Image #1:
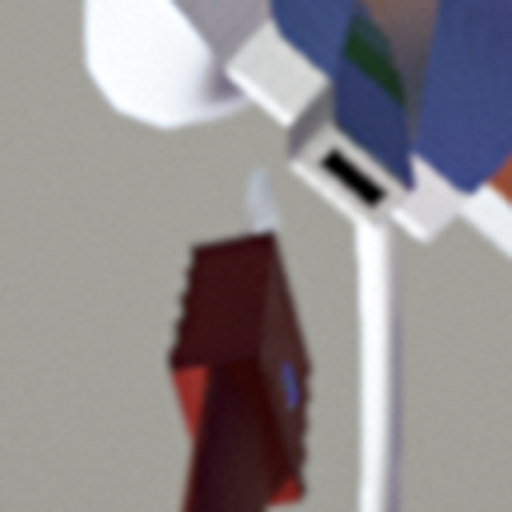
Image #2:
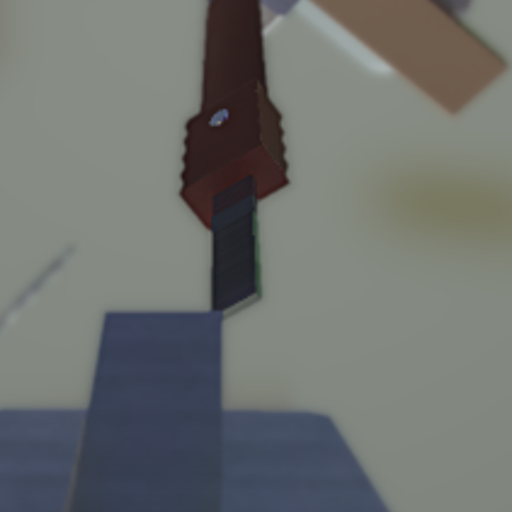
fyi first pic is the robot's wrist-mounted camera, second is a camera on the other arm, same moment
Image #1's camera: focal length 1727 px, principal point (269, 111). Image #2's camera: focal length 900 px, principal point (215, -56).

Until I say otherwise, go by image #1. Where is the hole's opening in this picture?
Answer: (353, 178)
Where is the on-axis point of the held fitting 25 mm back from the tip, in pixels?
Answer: (238, 422)
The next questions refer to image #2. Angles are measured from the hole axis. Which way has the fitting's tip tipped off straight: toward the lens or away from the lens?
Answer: Toward the lens, by 2.3°.
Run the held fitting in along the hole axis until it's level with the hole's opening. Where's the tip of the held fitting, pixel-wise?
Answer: (236, 368)
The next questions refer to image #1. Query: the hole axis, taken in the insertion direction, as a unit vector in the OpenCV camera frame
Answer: [0.02, -0.34, 0.94]
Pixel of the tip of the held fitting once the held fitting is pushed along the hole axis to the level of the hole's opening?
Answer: (268, 165)
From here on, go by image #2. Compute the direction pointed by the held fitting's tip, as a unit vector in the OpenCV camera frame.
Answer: [-0.01, 0.33, -0.95]
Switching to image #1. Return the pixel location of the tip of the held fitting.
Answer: (266, 197)
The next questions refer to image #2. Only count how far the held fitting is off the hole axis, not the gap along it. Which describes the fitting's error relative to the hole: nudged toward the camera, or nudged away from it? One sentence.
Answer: It's nudged away from the camera.
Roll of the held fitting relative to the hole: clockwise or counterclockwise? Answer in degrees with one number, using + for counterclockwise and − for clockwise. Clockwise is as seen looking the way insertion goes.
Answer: -34.2
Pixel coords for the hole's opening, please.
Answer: (164, 331)
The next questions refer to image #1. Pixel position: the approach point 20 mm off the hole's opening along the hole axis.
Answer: (361, 325)
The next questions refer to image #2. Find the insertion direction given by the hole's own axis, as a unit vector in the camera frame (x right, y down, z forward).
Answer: [-0.01, 0.36, -0.93]
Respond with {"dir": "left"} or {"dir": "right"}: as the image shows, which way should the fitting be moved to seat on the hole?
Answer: {"dir": "left"}
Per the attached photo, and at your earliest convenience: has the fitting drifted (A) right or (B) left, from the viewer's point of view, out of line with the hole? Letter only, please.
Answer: A
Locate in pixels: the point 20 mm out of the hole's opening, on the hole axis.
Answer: (180, 146)
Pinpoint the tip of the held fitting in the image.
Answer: (236, 309)
